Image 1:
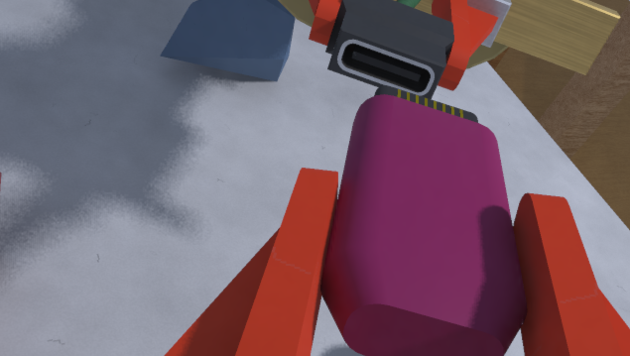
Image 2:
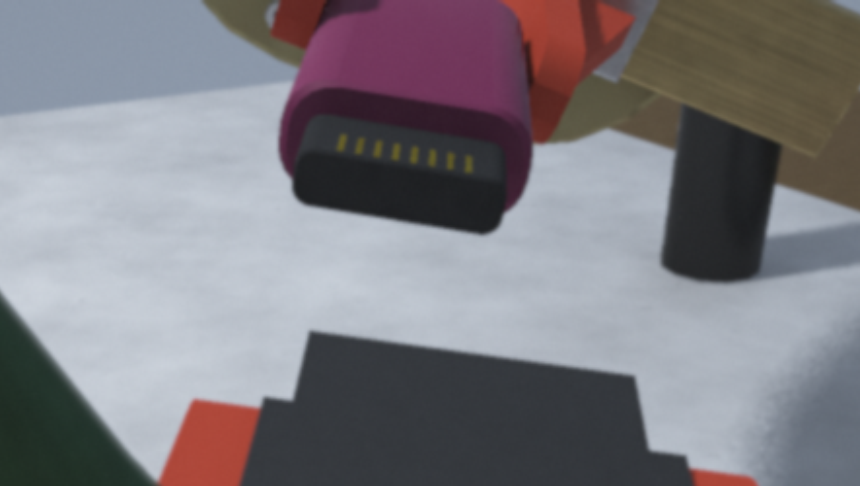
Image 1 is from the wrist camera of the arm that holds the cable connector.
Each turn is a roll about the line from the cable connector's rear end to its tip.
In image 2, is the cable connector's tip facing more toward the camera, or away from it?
toward

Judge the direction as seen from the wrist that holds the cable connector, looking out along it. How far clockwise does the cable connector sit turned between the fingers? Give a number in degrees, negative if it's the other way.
12

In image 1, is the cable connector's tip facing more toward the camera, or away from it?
away
